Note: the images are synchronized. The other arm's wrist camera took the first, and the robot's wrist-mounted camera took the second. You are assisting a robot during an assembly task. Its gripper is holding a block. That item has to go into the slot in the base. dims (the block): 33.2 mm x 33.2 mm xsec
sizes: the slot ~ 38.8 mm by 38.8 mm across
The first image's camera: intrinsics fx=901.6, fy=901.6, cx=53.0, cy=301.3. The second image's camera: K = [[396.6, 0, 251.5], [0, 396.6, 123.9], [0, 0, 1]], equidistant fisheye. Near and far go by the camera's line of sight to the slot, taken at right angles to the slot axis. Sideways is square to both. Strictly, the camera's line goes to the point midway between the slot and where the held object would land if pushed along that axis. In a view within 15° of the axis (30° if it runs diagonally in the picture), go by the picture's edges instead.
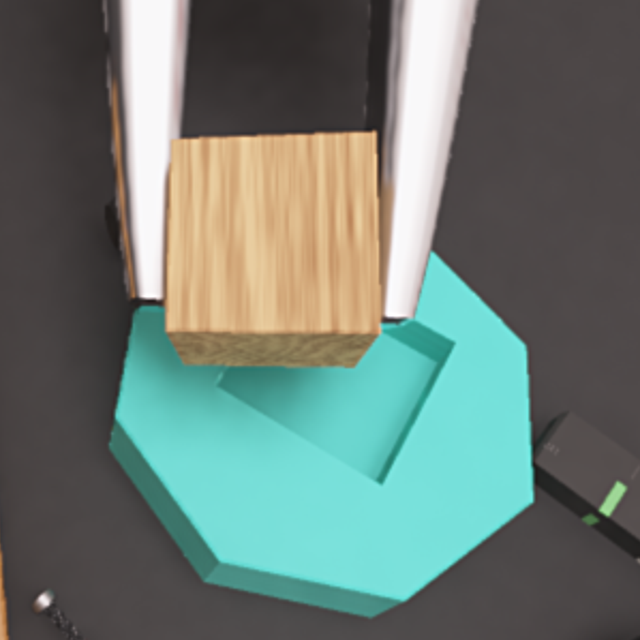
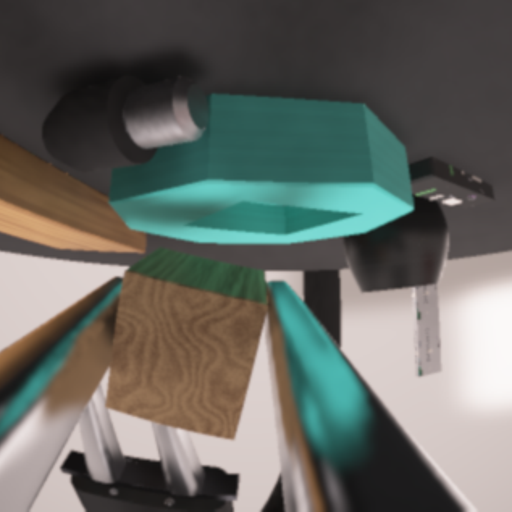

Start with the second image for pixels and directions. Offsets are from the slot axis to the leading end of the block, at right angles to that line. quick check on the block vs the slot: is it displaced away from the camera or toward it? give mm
toward the camera, 8.7 mm

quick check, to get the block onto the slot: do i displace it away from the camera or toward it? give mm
away from the camera, 8.7 mm

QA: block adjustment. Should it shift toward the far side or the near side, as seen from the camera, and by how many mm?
Far side, 8.7 mm

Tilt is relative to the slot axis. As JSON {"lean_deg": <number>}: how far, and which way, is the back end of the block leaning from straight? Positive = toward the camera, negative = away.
{"lean_deg": -17}

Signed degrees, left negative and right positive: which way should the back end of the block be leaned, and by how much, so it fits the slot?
+12°

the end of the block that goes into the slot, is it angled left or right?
right

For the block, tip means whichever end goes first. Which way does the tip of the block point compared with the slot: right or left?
Right

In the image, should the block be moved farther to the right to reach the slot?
Yes

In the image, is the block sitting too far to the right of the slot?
No

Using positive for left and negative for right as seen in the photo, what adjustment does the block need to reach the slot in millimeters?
-18.0 mm
